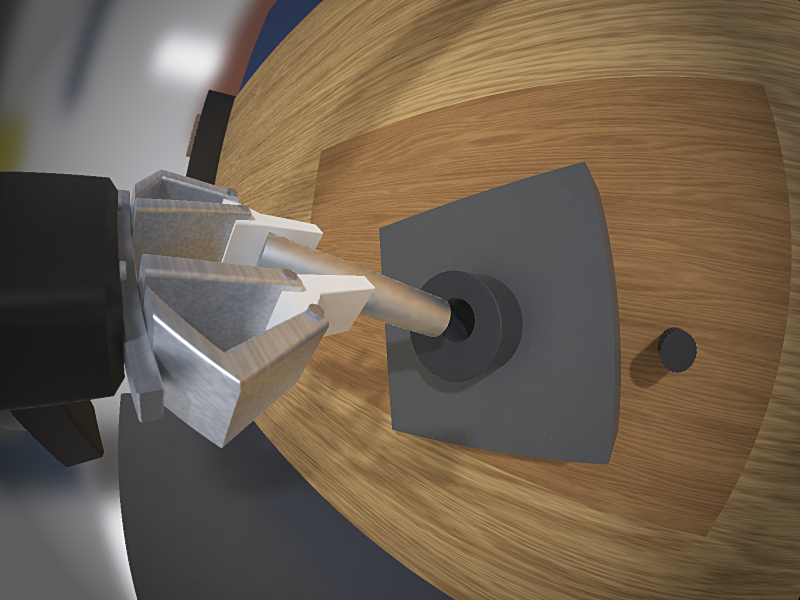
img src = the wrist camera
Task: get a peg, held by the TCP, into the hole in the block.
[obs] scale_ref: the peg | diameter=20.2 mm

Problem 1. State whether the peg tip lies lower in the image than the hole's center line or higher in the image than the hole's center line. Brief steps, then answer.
Tip at [436, 317], hole at [455, 320]
Gap along the axis ≈ 15.2 mm
Pushed straight in, it lands at [453, 316]
Its miss has a component of 3.4 px up in the image
Scale that way ≈ 1.84 px/mm
Offset = 3.4 / 1.84 = 1.8 mm
Final answer: Higher
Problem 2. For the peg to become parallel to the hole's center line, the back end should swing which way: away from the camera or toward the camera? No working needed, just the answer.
Toward
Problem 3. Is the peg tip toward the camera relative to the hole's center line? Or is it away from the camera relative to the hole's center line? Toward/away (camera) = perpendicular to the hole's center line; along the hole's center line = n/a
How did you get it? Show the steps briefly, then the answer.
Tip at [436, 317], hole at [455, 320]
Gap along the axis ≈ 15.2 mm
Pushed straight in, it lands at [453, 316]
Its miss has a component of 1.7 px away from the camera
Scale that way ≈ 1.53 px/mm
Offset = 1.7 / 1.53 = 1.1 mm
Final answer: Away
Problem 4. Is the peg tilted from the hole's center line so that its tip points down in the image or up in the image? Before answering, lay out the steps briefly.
Tip at [436, 317]
50 mm back along its center line: [348, 287]
If it were straight, that would be at [359, 321]
The difference has a component of 36.5 px up in the image
At about 2.45 px/mm, that's 36.5 / 2.45 = 14.9 mm
Its back end leans asin(14.9 / 50) = 17° that way, so its tip points down in the image
Final answer: Down
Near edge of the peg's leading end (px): [450, 315]
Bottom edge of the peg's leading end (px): [433, 337]
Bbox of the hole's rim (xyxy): [437, 297, 474, 342]
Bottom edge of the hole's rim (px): [456, 342]
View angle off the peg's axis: 52°
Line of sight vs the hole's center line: 34°
